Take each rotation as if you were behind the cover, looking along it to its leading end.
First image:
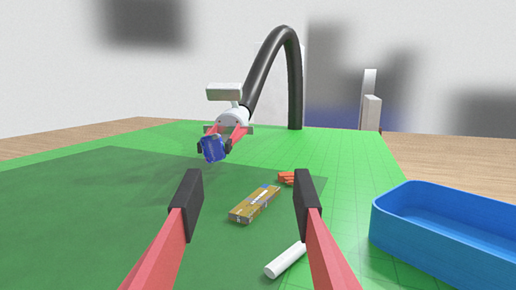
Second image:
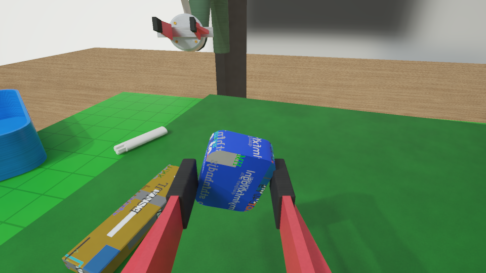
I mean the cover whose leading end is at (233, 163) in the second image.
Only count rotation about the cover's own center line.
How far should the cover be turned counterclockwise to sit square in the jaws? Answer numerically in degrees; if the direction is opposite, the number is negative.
17
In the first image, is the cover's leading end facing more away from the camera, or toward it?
Toward
